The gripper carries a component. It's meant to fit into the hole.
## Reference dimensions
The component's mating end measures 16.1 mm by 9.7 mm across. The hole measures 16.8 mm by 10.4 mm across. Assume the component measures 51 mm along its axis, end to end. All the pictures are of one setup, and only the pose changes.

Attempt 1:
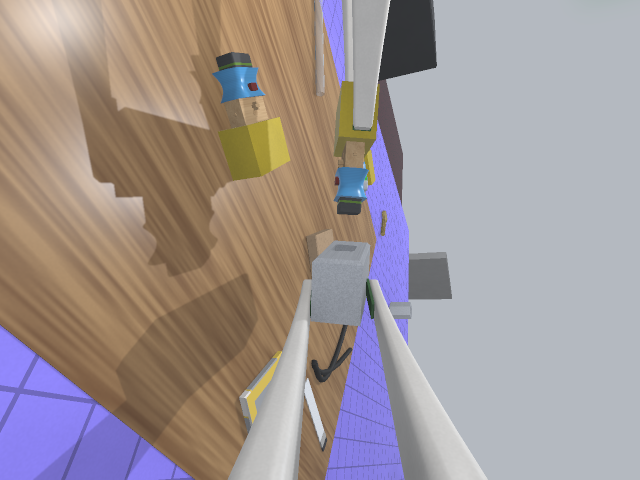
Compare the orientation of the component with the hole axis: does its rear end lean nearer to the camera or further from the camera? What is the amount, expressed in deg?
9.5 degrees further
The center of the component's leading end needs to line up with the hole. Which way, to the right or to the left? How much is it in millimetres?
1 mm left
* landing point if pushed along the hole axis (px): (346, 248)
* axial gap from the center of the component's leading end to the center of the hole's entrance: 16 mm

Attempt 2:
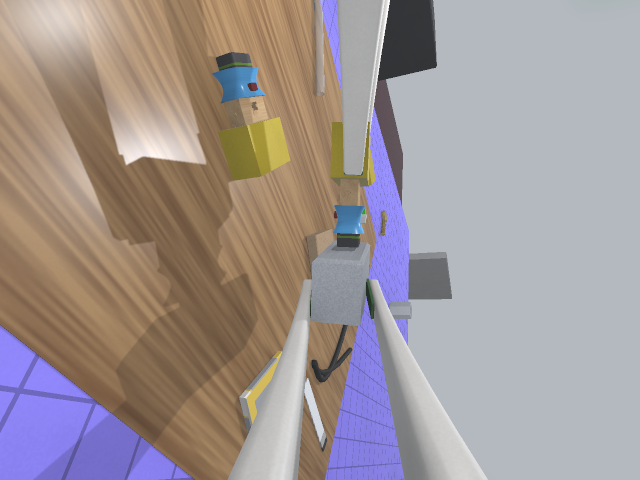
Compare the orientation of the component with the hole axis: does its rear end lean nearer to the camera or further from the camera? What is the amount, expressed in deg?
6.0 degrees further
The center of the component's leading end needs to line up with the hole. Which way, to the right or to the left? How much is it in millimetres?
2 mm left
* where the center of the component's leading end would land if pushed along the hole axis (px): (348, 248)
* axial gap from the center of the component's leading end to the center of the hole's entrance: 1 mm

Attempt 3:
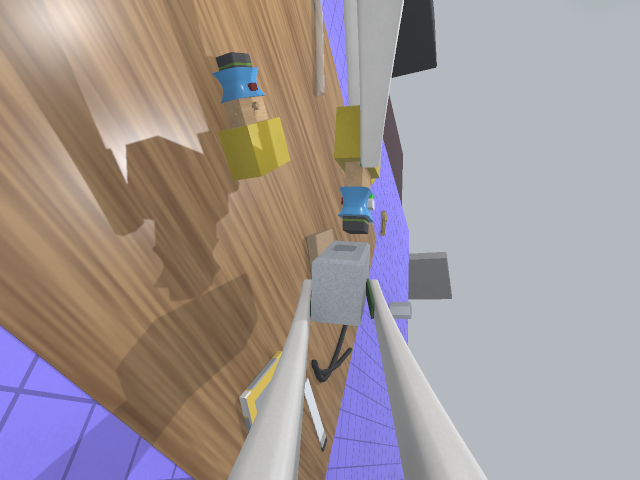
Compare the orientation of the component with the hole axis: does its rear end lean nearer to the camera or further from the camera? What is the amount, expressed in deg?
13.9 degrees further
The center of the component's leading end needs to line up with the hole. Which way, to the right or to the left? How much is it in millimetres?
5 mm left
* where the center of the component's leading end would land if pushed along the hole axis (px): (355, 248)
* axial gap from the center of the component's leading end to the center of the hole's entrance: 8 mm

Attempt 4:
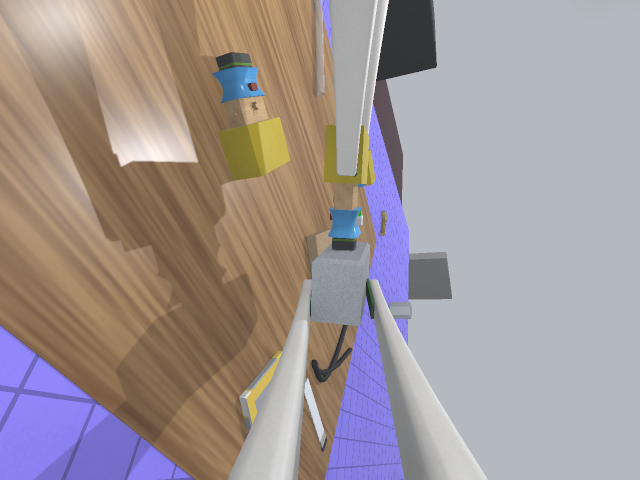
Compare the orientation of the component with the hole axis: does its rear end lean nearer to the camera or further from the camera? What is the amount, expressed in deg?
0.0 degrees
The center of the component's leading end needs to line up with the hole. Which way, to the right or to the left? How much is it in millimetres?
0 mm
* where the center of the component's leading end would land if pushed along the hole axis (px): (344, 247)
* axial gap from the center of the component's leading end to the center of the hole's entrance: 0 mm

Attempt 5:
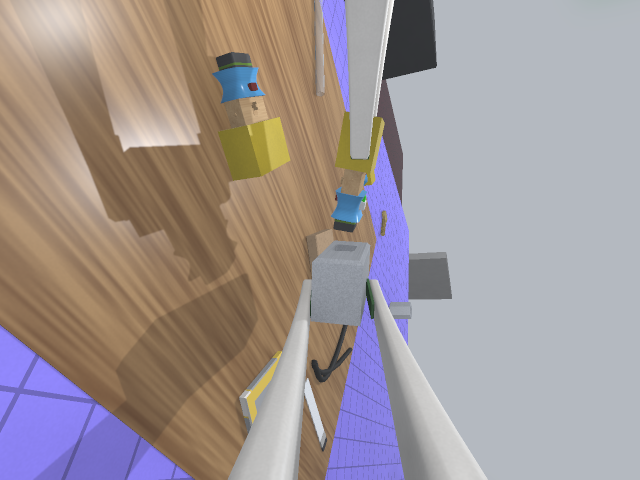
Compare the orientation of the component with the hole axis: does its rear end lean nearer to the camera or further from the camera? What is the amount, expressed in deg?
7.3 degrees nearer
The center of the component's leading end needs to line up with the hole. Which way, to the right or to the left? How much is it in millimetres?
0 mm
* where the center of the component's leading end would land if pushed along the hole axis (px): (344, 244)
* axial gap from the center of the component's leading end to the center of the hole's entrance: 8 mm

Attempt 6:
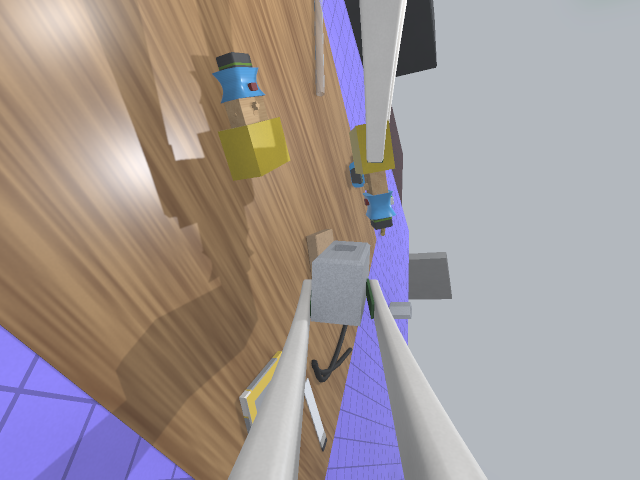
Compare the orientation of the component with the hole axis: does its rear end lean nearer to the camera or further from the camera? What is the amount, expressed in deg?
4.2 degrees nearer
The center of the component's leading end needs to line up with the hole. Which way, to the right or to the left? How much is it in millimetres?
18 mm left
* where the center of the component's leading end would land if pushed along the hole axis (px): (381, 240)
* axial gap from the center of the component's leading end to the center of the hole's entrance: 8 mm

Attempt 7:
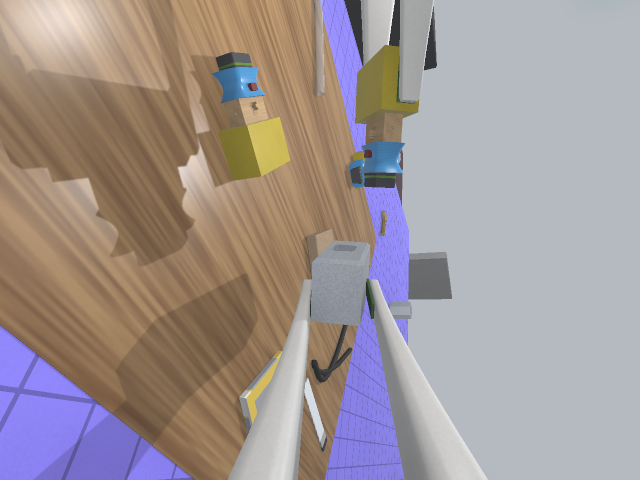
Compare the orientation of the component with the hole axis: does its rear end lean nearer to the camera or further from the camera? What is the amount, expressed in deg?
0.1 degrees nearer
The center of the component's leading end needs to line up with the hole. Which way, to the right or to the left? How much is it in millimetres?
14 mm left
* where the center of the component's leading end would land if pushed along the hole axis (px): (375, 250)
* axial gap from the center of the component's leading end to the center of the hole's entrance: 28 mm
